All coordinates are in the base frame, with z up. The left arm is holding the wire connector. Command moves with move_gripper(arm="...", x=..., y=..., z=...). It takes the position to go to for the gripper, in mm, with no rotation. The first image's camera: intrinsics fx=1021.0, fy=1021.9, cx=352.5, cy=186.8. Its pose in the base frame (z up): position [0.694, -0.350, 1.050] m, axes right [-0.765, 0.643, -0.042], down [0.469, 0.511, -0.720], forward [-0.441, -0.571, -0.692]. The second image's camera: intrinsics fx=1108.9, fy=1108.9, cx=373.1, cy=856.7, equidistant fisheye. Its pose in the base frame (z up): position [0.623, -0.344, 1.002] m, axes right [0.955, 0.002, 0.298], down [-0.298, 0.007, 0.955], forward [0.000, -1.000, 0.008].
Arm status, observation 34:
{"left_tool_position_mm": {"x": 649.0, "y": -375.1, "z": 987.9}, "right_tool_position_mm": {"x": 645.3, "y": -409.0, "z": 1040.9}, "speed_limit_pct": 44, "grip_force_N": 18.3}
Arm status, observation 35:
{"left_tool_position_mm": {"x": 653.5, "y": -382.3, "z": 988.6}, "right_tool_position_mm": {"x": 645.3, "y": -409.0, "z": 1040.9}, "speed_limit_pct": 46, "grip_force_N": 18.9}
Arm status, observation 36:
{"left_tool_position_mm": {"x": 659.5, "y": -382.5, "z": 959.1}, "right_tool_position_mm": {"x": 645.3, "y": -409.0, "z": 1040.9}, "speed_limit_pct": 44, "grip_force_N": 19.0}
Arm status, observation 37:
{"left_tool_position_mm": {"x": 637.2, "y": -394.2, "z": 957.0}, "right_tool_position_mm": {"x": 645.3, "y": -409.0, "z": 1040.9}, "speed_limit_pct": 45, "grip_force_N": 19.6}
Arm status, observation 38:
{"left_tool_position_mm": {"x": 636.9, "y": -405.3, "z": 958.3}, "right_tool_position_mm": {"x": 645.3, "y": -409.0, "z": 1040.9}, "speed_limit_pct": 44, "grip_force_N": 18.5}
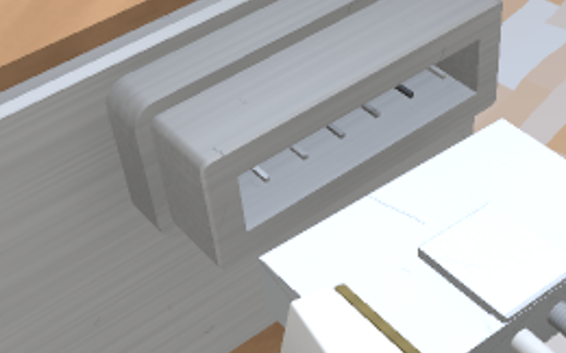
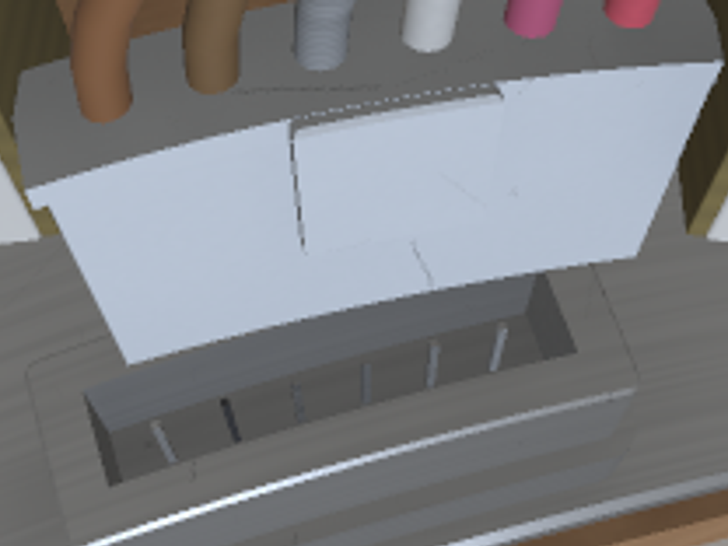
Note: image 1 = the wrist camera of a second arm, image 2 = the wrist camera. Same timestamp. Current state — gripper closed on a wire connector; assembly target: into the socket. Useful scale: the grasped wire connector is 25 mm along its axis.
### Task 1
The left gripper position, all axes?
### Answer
{"x": 636.9, "y": -405.3, "z": 958.3}

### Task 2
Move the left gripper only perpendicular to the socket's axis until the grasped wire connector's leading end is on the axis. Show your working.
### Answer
Now at {"x": 636.9, "y": -405.3, "z": 958.3}
Move by {"x": -4.8, "y": 0.0, "z": 3.8}
x: 636.9 - 4.8 = 632.1
y: -405.3 + 0.0 = -405.3
z: 958.3 + 3.8 = 962.1
Answer: move_gripper(arm="left", x=632.1, y=-405.3, z=962.1)

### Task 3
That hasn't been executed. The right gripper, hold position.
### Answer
move_gripper(arm="right", x=645.3, y=-409.0, z=1040.9)

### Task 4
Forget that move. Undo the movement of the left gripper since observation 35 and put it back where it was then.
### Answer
move_gripper(arm="left", x=653.5, y=-382.3, z=988.6)
